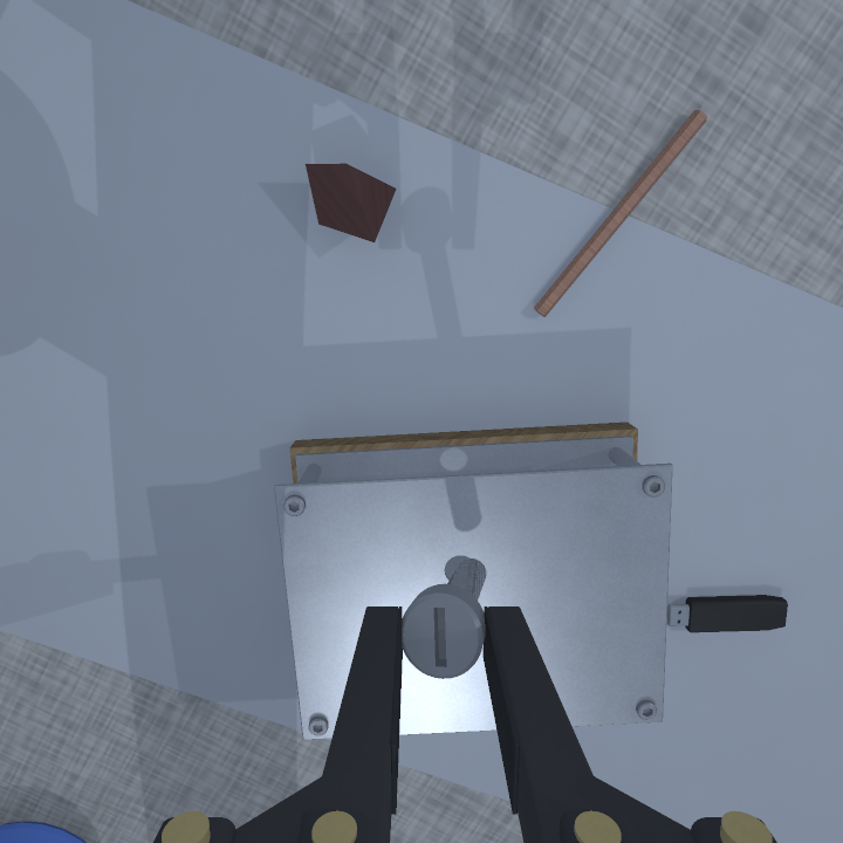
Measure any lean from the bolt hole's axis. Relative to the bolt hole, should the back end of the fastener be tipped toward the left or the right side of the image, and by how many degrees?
Toward the right side, 9 degrees
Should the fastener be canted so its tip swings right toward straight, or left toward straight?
Left
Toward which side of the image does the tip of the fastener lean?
Right
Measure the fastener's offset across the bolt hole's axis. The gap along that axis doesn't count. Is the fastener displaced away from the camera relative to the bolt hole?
No
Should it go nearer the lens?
No
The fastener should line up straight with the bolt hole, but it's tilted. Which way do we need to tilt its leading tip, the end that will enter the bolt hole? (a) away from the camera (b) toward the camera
b
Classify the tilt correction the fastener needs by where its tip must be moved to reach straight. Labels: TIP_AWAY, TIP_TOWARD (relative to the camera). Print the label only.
TIP_TOWARD
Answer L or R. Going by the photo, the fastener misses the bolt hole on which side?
R
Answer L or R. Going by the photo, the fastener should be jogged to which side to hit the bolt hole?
L
